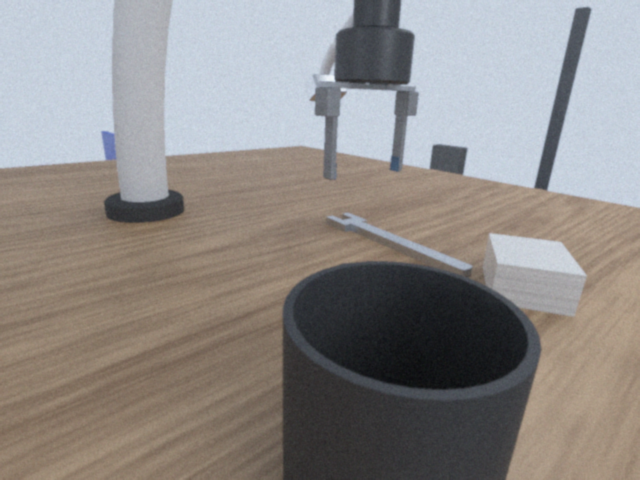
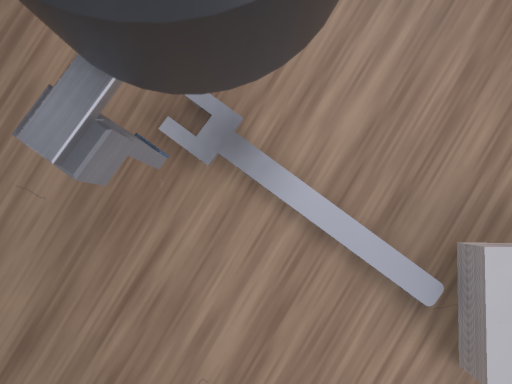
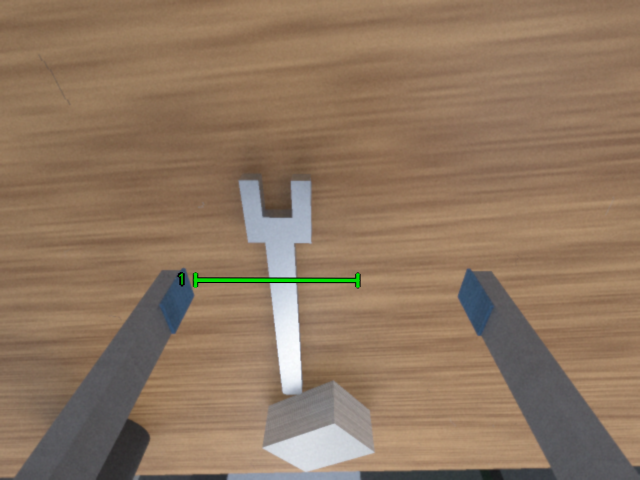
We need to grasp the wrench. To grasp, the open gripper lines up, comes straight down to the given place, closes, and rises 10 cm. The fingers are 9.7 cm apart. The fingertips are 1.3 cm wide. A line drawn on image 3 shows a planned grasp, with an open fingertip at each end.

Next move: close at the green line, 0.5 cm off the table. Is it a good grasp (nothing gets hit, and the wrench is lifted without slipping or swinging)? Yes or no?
Yes

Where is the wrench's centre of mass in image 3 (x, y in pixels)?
(285, 301)
